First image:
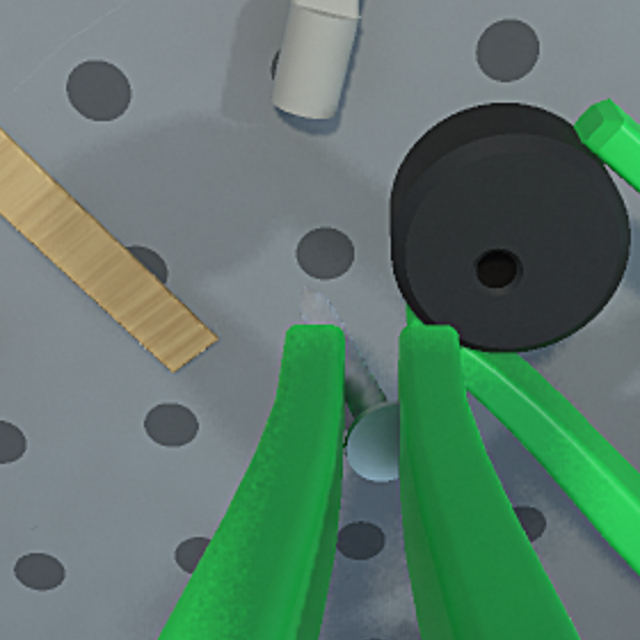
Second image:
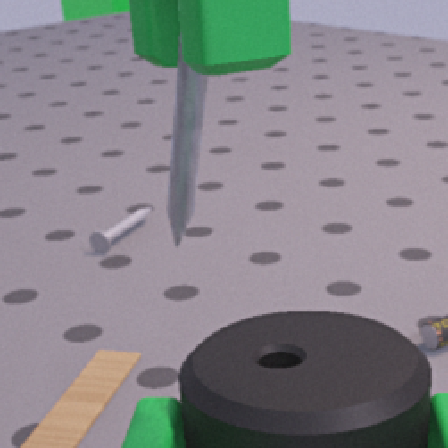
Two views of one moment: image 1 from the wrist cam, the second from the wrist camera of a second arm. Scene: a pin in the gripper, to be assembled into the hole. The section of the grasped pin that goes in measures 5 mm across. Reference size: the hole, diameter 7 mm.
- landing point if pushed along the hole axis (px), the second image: (181, 296)
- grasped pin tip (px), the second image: (177, 245)
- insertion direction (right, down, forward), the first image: [0.00, -0.44, 0.90]
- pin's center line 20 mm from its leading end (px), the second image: (186, 145)

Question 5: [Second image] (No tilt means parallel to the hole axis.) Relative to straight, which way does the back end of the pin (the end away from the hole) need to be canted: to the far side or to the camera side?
Far side

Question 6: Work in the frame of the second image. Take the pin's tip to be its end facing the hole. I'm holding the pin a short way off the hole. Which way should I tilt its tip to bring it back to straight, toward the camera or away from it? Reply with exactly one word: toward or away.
toward
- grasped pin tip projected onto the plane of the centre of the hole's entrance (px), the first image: (307, 261)
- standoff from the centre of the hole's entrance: 10 mm
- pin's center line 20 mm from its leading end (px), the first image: (334, 343)
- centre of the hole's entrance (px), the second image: (279, 356)

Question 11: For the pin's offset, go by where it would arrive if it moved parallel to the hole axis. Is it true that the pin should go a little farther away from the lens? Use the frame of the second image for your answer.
No

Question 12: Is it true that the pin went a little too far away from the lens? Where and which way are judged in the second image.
Yes

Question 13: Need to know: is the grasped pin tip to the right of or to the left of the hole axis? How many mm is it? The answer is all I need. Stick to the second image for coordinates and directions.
left, 16 mm

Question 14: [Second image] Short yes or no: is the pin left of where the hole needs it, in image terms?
Yes
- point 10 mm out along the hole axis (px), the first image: (503, 298)
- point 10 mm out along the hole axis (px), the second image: (277, 298)
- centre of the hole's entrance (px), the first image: (497, 272)

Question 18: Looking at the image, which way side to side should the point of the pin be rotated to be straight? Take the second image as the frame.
Right

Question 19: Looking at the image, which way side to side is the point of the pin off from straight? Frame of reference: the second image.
Left
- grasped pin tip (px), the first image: (304, 287)
